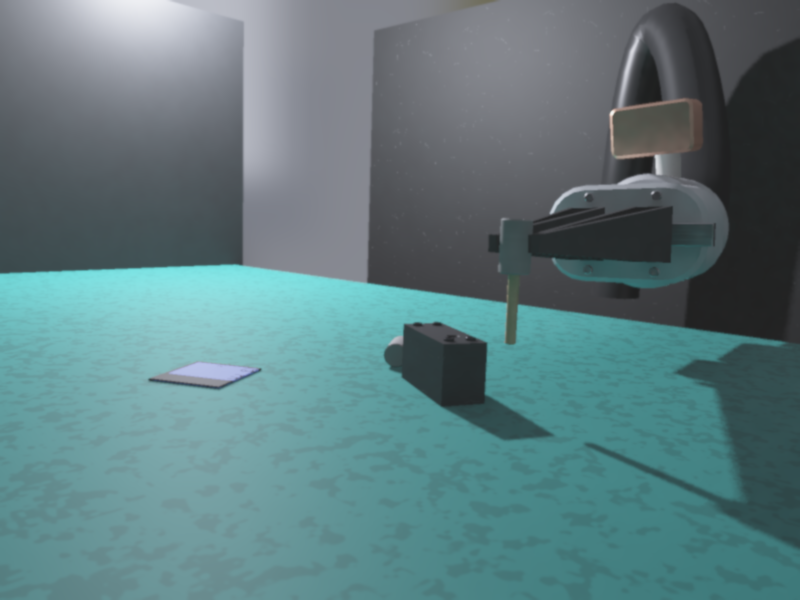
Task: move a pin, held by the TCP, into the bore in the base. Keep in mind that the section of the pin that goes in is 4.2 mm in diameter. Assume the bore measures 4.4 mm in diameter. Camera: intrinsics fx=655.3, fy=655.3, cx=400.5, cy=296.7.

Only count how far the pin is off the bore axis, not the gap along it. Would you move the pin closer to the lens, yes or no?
No

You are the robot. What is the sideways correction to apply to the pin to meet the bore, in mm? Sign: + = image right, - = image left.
-21.9 mm

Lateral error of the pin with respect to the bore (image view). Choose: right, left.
Right

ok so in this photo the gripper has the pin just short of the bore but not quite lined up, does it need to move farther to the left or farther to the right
farther to the left
